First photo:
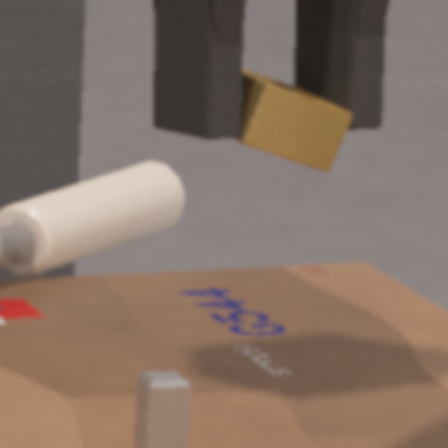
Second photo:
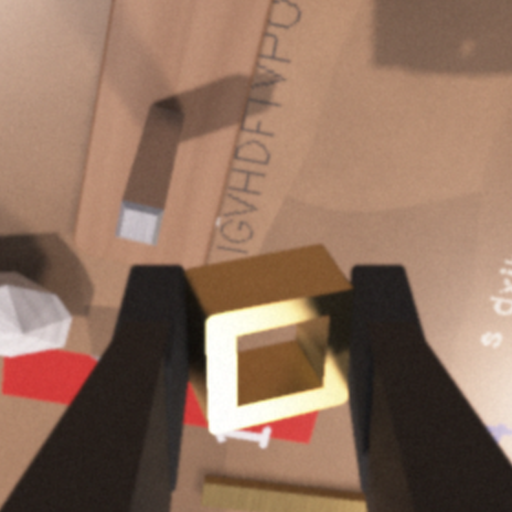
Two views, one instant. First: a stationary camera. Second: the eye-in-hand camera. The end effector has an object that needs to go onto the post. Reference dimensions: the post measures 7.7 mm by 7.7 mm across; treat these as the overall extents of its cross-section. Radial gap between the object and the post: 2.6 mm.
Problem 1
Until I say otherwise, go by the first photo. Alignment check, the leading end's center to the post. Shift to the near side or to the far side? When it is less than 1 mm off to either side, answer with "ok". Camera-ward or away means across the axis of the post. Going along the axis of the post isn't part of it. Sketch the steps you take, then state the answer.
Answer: The first photo: leading end at [257, 144], post at [164, 375]
The second photo: leading end at [254, 313], post at [138, 226]
Let g be the gap along the axis, d the offset away from the first photo's camera, and s the offset to the right in the first photo
s ≈ 14.3 mm
In the first photo it looks 42.1 mm out along the axis: 0.96 g + 0.27 d = 42.1
In the second photo it looks 7.7 mm out along the axis: 0.5 g - 0.83 d + 0.24 s = 7.7
Solving: g = 38.7 mm, d = 18.2 mm
Final answer: near side

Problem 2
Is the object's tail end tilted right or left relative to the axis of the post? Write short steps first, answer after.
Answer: Leading end at [257, 144]
10 mm back along its center line: [279, 92]
If it were straight, that would be at [260, 89]
The difference has a component of 18.9 px right
At about 5.68 px/mm, that's 18.9 / 5.68 = 3.3 mm
Its tail end leans asin(3.3 / 10) = 19° that way, so its leading end points left
Final answer: right

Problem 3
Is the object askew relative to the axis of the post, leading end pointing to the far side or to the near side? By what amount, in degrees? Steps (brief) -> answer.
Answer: If it were straight, the object would be seen about 78° from end-on
It's seen about 86° from end-on
Its tail end leans 86 - 78 = 8° to the far side, so its leading end points to the near side
Final answer: near side, 8°

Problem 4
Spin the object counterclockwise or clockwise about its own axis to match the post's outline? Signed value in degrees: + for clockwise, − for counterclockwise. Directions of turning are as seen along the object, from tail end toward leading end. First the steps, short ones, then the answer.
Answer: Across its leading end, its midline runs from [213, 129] to [300, 158]
Matched to the post, that would run from [207, 125] to [306, 162]
So it's rolled about 14° counterclockwise
Final answer: 14

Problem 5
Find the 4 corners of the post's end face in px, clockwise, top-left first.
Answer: [144, 372], [175, 370], [184, 379], [153, 380]

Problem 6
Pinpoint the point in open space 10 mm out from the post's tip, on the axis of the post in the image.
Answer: [166, 321]

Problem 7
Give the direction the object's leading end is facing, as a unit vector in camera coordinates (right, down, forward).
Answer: [-0.36, 0.91, 0.21]

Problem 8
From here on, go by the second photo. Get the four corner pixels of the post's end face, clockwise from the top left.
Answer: [125, 208], [157, 216], [151, 243], [120, 236]

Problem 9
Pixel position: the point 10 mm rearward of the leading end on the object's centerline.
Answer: [278, 357]

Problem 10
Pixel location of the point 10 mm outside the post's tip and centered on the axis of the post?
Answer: [131, 254]

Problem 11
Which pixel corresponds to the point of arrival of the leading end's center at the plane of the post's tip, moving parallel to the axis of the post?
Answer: [260, 189]

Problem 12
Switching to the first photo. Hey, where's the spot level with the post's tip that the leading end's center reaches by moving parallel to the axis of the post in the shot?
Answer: [245, 352]
